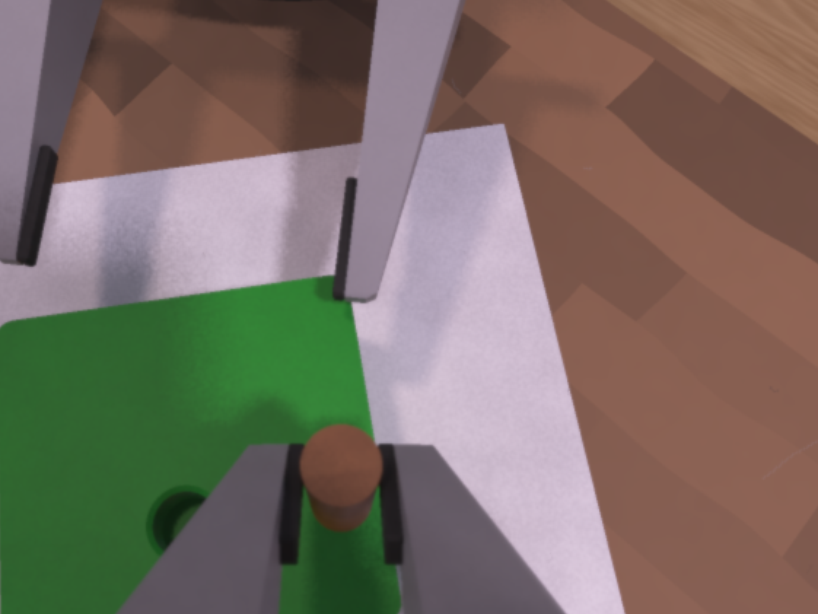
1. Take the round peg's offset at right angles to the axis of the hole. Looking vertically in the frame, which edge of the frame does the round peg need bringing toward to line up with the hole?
The bottom edge
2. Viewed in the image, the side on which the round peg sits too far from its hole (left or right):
Right
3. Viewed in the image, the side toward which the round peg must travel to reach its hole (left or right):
Left
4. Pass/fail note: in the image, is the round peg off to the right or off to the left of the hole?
Off to the right
